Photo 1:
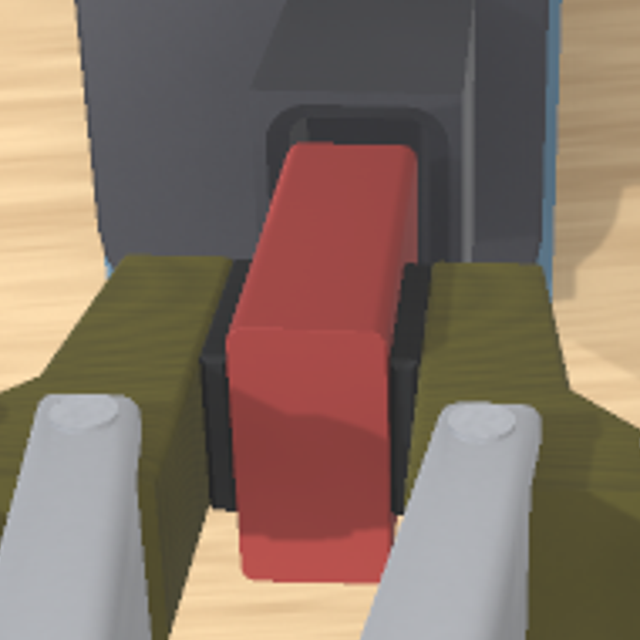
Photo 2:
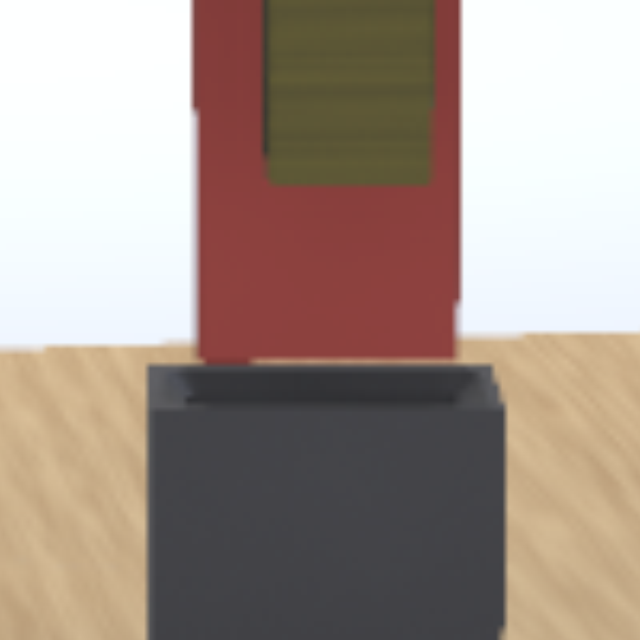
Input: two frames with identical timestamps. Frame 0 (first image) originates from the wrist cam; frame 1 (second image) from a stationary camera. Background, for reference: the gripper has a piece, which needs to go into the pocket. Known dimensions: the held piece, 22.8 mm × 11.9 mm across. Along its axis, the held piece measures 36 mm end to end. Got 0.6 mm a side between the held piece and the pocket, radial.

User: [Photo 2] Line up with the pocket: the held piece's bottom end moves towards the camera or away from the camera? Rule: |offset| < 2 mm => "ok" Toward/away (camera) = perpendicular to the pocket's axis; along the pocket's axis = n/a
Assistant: ok
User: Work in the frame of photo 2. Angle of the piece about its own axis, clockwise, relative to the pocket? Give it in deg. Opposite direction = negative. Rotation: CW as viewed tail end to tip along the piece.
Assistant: 0
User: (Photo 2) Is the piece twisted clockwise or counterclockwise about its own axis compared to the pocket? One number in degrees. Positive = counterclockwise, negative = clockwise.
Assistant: 0
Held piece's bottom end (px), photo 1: [354, 256]
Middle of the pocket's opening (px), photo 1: [359, 243]
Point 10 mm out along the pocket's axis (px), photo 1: [350, 289]
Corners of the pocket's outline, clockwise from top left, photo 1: [286, 124], [427, 127], [428, 354], [296, 351]
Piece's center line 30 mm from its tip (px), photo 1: [320, 419]
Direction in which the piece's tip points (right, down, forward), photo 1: [0.01, -0.48, 0.88]
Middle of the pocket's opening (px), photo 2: [324, 386]
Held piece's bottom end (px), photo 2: [326, 349]
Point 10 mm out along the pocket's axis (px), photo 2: [324, 275]
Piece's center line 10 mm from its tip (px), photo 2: [326, 238]
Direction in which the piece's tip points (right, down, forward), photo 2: [-0.03, 0.98, 0.20]
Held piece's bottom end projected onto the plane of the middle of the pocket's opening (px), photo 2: [326, 386]
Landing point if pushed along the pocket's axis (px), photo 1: [358, 241]
